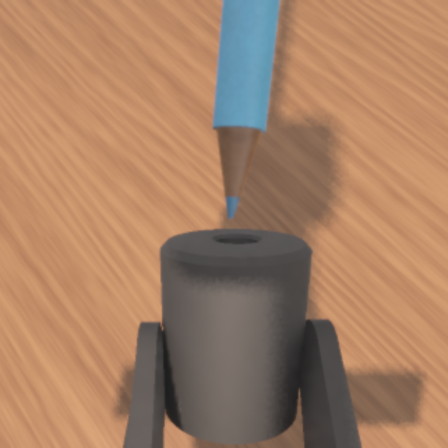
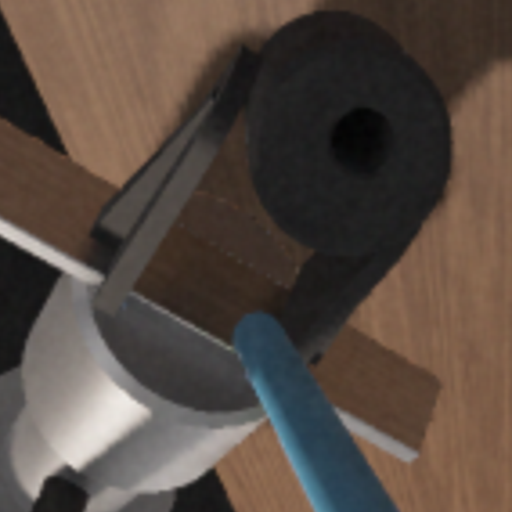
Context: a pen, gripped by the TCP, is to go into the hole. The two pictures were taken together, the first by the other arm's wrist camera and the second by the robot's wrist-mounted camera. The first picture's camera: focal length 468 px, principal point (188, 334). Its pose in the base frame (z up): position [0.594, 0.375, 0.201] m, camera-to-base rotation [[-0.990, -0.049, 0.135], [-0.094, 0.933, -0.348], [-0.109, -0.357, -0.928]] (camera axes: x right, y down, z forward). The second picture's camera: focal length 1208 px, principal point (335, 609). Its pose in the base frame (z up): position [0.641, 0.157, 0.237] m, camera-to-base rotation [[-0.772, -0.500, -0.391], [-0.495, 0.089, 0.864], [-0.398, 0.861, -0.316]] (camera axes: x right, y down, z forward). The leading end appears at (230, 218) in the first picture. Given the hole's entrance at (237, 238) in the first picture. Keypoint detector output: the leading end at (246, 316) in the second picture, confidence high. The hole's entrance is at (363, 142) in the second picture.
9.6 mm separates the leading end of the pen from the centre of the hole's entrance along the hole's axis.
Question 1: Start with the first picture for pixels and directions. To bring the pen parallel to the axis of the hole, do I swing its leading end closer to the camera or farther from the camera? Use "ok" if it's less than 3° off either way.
farther

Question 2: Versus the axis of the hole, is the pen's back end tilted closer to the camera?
no

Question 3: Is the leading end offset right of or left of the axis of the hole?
left

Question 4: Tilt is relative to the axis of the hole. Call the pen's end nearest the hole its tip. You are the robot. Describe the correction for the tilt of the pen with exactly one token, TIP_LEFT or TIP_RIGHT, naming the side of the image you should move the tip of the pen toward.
TIP_RIGHT

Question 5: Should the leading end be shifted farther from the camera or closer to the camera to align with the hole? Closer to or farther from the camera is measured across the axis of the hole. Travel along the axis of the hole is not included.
farther

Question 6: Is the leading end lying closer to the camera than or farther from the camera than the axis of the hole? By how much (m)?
0.0322 m closer

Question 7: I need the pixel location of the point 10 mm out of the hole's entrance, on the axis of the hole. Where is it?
(238, 193)

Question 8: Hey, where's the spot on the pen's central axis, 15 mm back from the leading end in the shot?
(240, 114)

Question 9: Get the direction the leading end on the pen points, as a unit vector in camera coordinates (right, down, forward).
[-0.07, 0.96, 0.28]

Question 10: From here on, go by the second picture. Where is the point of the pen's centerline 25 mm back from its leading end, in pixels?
(271, 360)

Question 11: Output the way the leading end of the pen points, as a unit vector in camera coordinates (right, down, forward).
[-0.21, -0.47, 0.86]

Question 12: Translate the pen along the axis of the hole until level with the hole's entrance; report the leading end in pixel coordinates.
(244, 297)

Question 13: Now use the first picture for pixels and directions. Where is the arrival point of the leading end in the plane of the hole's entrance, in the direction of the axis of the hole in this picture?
(228, 277)

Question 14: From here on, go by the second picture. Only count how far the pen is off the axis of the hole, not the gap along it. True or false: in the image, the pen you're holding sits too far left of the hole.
True
